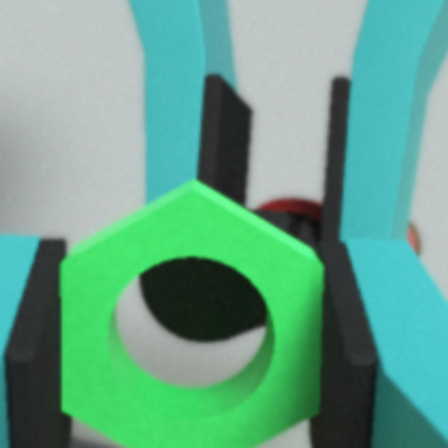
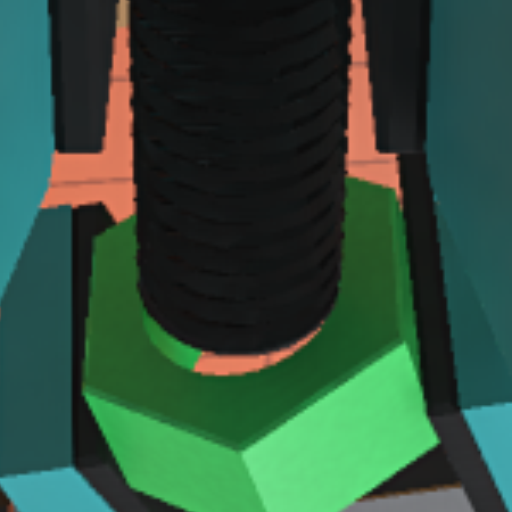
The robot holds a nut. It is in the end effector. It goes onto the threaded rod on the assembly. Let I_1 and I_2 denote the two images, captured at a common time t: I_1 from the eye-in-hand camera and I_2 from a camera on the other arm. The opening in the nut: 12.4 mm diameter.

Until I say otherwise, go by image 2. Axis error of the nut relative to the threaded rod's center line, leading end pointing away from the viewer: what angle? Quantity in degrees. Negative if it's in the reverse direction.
-6
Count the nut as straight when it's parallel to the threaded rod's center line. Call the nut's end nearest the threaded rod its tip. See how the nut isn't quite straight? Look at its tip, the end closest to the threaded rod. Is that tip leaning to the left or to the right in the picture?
Left
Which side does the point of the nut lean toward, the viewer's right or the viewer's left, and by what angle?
The viewer's left, 15°
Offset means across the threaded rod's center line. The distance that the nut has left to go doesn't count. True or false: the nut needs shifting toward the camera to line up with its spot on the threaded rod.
True
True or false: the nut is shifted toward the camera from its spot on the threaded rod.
False
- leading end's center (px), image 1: [191, 314]
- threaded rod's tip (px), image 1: [202, 276]
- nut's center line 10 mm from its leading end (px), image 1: [191, 338]
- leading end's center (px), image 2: [241, 284]
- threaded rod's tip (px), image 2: [239, 282]
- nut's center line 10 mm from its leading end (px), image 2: [281, 383]
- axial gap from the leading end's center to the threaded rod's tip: 0.0033 m
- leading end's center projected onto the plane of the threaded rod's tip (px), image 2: [241, 244]
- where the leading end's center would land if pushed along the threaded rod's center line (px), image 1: [201, 311]
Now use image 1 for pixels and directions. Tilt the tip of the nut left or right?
Right
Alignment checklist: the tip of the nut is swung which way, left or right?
left
